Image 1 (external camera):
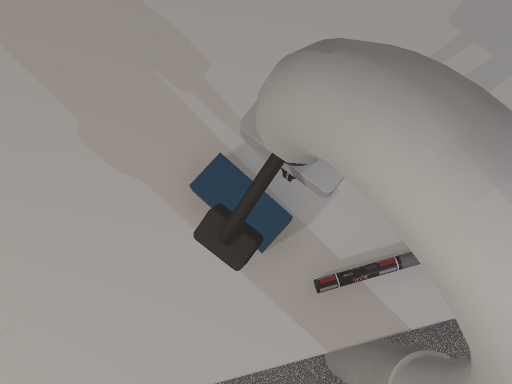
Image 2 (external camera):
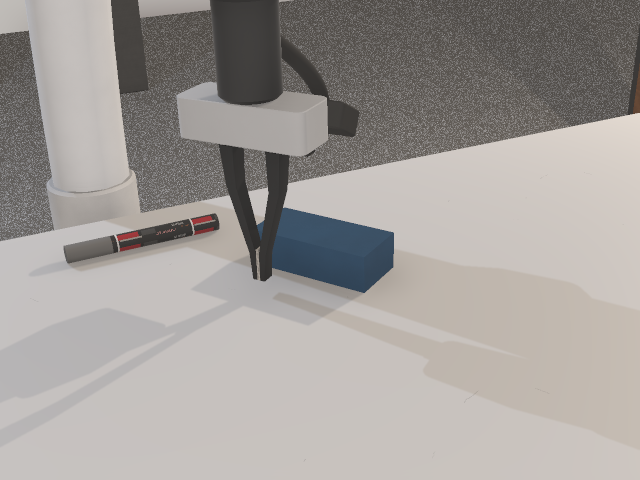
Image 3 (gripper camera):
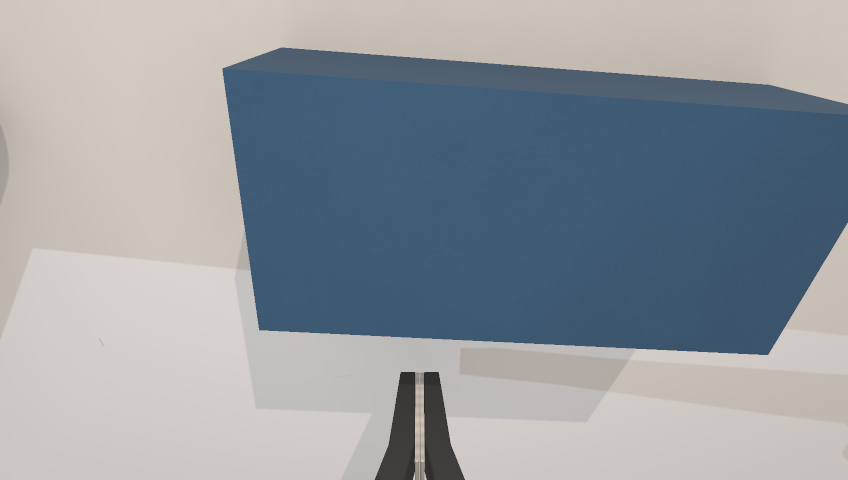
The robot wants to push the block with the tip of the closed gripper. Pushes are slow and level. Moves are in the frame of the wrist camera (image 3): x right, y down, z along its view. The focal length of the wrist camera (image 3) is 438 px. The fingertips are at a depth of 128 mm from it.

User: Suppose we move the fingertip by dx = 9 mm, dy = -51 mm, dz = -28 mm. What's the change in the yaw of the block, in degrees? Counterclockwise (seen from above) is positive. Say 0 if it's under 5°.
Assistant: -17

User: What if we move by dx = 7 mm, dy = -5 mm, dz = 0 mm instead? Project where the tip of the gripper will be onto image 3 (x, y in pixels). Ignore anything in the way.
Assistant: (444, 369)

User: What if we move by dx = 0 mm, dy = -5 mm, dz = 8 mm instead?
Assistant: (419, 362)

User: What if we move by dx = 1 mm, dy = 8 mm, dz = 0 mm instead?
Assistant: (422, 414)
